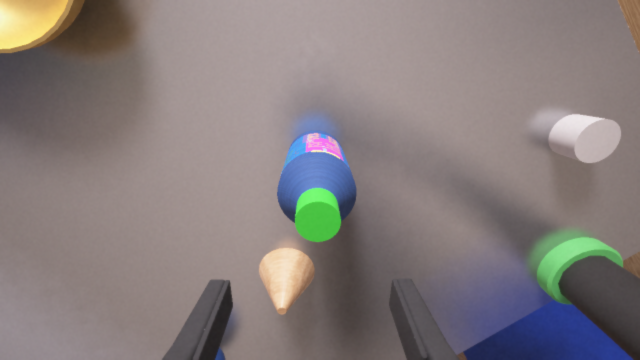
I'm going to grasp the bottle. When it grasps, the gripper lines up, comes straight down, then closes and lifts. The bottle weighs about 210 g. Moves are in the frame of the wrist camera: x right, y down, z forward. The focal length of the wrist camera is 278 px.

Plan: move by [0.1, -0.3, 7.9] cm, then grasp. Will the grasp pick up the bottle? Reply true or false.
false

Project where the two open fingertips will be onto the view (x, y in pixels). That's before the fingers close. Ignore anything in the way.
[268, 243] and [363, 243]

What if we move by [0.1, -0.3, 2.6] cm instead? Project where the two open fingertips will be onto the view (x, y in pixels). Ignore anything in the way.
[250, 266] and [380, 266]

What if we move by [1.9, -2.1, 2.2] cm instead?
[282, 234] and [415, 234]

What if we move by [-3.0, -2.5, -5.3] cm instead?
[39, 278] and [325, 277]

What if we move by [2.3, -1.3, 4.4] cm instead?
[294, 241] and [410, 241]
